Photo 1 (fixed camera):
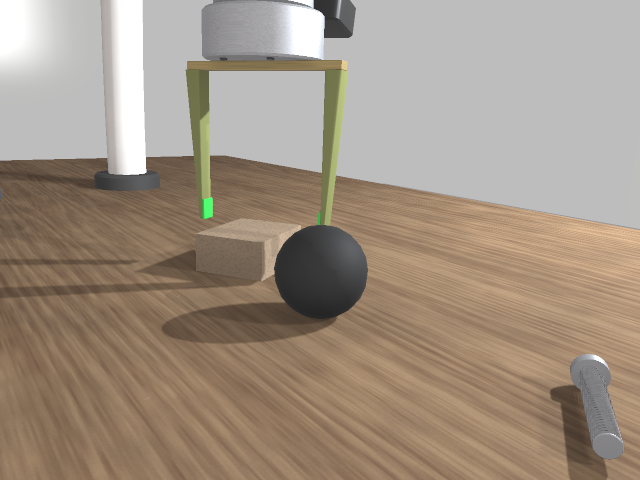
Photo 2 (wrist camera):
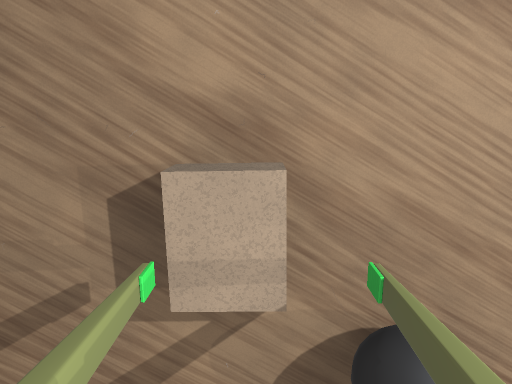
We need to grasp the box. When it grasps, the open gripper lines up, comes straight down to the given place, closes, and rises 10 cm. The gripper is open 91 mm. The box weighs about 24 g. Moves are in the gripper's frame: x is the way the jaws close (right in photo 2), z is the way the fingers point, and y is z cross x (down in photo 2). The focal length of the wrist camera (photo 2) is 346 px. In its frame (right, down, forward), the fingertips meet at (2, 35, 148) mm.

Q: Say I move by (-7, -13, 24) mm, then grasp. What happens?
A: It's held firmly, and lifts cleanly.

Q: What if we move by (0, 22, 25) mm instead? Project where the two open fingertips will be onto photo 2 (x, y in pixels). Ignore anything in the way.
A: (171, 292) and (350, 293)
